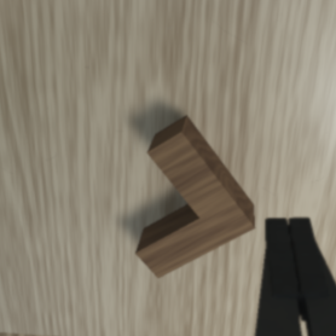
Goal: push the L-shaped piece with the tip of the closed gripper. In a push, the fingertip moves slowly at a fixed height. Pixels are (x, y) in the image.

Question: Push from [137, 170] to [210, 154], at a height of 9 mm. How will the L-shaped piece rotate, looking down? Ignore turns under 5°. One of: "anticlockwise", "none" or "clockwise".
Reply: clockwise
